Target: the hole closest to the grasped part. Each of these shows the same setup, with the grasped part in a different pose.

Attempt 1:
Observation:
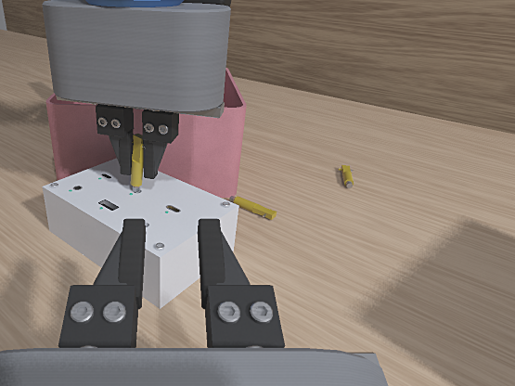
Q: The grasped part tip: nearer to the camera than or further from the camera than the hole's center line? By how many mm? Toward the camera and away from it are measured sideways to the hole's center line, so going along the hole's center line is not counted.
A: Further, 0.7 mm

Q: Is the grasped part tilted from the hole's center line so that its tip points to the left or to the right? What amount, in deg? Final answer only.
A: Left, 5°
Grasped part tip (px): [135, 190]
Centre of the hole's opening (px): [137, 191]
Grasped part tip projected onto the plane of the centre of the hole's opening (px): [135, 190]
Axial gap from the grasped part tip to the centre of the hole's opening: 0.4 mm

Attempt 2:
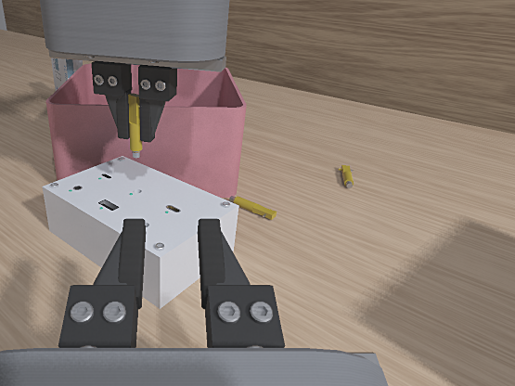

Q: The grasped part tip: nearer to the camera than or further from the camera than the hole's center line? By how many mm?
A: 0.0 mm

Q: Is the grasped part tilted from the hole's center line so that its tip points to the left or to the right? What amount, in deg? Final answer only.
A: 0°
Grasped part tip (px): [136, 156]
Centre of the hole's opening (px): [137, 191]
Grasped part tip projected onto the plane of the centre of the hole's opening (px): [137, 191]
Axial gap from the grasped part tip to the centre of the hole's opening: 23.8 mm

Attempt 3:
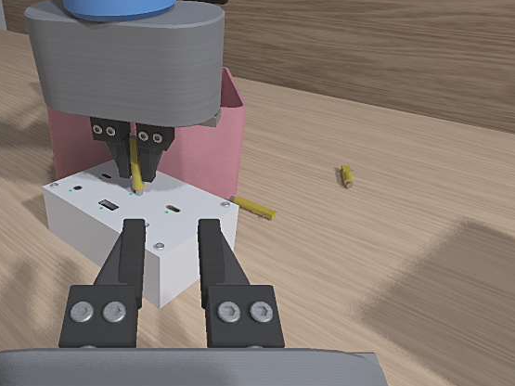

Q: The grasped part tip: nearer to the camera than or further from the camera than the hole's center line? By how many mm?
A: Nearer, 3.8 mm

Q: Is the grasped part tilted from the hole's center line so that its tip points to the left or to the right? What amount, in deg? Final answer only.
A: Right, 3°
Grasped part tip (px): [139, 193]
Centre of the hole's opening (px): [137, 191]
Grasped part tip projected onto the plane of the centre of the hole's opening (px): [139, 194]
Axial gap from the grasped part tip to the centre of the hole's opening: 0.3 mm

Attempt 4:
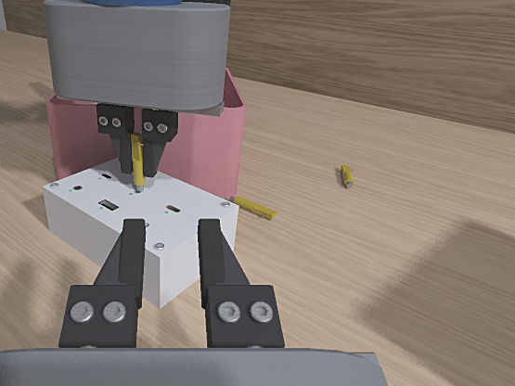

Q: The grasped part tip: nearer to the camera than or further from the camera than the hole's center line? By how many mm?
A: Further, 0.5 mm

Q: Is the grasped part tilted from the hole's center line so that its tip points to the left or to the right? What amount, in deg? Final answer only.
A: Right, 2°
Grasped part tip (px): [140, 189]
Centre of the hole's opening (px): [137, 191]
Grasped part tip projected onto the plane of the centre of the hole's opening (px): [140, 190]
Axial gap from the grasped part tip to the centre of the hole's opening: 0.7 mm

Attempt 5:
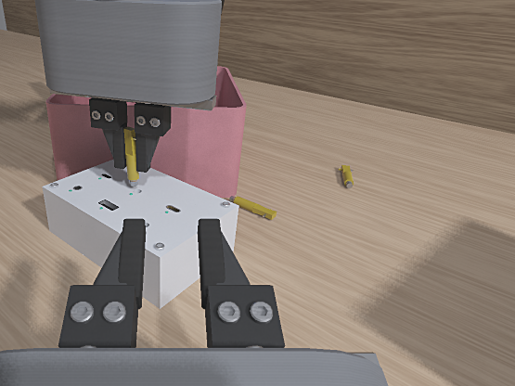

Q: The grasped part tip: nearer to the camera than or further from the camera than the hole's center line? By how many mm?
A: Further, 2.8 mm

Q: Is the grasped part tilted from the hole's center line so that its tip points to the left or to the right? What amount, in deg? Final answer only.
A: Right, 2°
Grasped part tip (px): [134, 184]
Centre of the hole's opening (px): [137, 191]
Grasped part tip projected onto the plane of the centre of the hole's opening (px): [134, 189]
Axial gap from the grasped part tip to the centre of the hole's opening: 3.2 mm
